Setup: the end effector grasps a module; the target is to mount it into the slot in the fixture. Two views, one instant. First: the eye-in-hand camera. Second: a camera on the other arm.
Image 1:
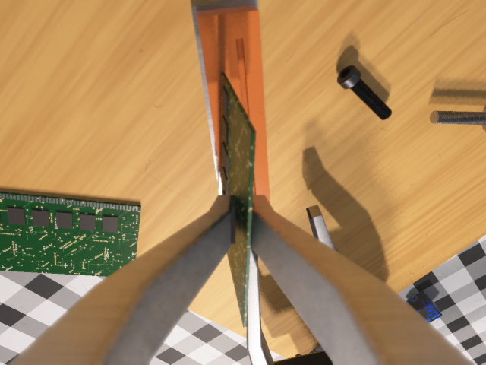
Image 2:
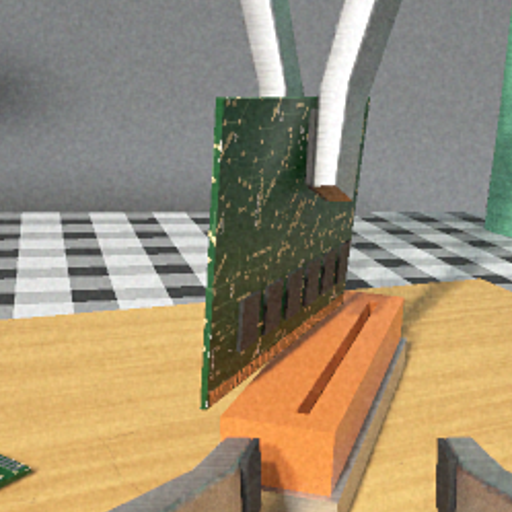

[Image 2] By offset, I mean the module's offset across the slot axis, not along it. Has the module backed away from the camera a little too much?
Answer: No

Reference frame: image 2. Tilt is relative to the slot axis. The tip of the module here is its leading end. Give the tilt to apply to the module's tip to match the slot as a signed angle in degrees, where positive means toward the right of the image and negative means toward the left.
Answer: +4°

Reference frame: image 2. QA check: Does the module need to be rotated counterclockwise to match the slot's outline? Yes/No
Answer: Yes

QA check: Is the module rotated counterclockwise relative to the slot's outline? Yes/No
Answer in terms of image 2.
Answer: No

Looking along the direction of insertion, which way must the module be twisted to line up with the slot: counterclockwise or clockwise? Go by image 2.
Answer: counterclockwise

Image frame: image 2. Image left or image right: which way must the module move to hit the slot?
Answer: Image right
